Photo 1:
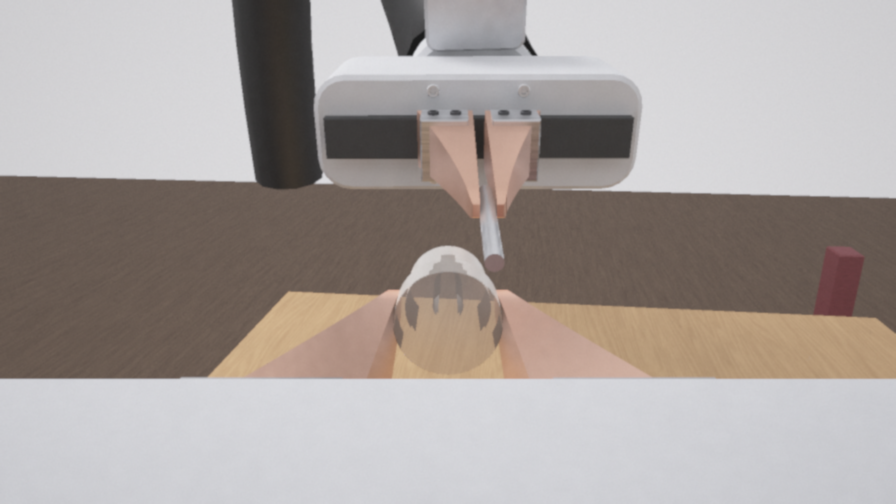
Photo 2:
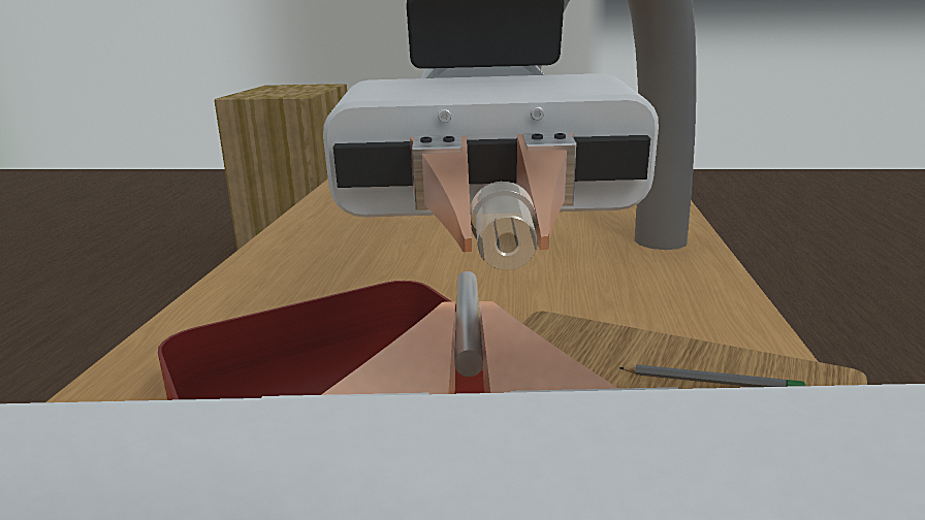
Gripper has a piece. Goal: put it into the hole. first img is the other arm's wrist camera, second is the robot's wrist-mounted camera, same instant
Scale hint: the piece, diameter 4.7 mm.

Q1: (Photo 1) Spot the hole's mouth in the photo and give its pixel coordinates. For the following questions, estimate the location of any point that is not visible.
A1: [448, 282]

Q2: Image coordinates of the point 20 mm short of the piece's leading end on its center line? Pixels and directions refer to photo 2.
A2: [467, 307]

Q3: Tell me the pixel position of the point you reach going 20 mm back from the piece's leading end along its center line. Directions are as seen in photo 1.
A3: [489, 229]

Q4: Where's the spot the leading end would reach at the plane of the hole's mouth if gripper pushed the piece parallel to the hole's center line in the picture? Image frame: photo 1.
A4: [500, 286]

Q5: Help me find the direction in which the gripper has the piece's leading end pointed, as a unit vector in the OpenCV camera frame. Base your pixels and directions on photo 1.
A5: [-0.01, 0.42, -0.91]

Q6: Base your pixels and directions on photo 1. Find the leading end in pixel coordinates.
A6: [494, 262]

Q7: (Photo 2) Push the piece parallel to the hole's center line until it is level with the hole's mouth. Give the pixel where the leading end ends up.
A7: [465, 248]

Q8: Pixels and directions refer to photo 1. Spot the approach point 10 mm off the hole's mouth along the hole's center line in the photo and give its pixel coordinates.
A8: [448, 269]

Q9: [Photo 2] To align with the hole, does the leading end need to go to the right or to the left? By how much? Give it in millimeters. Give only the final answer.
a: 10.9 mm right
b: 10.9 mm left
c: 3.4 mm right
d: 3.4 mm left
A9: a

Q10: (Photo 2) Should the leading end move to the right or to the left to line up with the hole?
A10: Right

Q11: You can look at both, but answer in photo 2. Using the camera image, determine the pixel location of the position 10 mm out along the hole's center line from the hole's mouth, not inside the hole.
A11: [510, 260]

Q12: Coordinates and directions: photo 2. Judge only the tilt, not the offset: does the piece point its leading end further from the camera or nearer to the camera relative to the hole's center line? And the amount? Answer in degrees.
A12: 11° further

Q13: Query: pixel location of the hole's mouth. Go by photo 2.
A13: [507, 244]

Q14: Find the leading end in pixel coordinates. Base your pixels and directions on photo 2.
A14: [466, 280]

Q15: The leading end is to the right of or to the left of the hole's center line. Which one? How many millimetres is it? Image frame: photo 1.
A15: 10.7 mm right

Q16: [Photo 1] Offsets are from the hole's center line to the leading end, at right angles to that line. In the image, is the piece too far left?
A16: No
